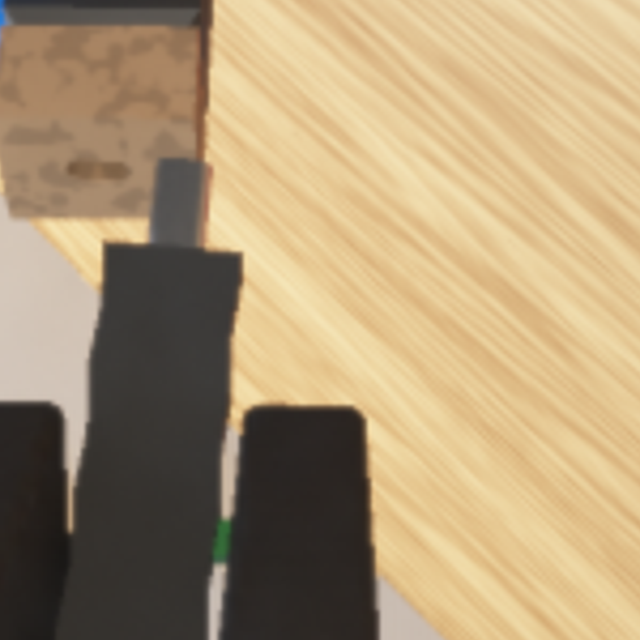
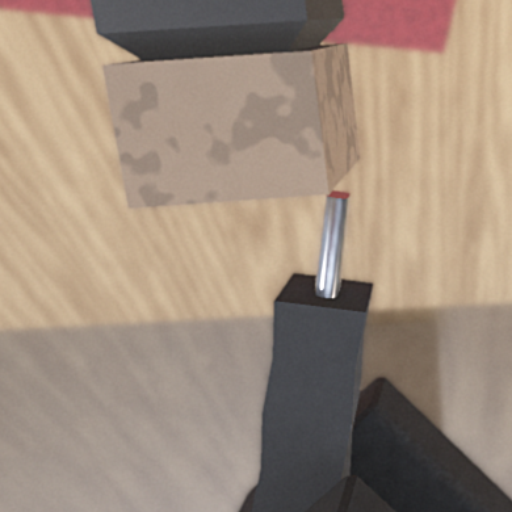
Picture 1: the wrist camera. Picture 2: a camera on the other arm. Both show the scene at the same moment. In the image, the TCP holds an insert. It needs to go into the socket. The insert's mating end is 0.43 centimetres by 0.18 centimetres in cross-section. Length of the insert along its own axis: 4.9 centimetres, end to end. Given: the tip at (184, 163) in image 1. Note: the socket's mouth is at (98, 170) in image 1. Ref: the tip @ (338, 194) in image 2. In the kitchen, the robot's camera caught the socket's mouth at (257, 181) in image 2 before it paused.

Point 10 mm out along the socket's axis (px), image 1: (88, 279)
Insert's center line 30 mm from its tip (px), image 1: (142, 566)
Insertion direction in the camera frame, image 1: [0.01, -0.84, 0.54]
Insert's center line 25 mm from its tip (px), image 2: (304, 486)
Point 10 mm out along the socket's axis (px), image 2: (276, 314)
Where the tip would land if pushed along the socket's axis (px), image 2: (334, 161)
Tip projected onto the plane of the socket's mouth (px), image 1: (186, 135)
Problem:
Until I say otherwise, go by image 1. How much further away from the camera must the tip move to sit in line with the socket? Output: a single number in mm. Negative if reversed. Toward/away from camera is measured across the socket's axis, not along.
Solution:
5
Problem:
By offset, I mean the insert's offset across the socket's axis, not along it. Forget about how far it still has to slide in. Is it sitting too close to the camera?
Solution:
Yes
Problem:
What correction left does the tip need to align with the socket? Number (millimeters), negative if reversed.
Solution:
6
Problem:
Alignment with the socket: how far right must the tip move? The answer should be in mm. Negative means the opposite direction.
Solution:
-6
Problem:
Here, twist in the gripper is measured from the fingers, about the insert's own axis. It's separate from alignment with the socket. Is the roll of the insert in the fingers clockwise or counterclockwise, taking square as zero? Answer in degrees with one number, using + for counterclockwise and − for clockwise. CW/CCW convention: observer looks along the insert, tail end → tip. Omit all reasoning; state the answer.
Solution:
-3
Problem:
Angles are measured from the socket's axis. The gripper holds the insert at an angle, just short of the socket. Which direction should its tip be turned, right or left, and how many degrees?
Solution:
Left, 2 degrees
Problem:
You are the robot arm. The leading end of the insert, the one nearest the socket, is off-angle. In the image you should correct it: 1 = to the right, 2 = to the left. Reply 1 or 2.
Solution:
2
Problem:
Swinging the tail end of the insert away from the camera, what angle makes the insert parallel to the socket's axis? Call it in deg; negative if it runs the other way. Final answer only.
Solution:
-13
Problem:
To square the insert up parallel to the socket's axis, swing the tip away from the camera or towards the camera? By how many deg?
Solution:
Away, 13°
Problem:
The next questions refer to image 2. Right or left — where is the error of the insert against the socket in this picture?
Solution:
Right
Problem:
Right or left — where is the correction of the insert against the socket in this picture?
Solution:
Left
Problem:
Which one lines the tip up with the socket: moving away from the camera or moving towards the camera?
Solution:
Towards
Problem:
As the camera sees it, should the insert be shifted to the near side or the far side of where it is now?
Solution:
the near side
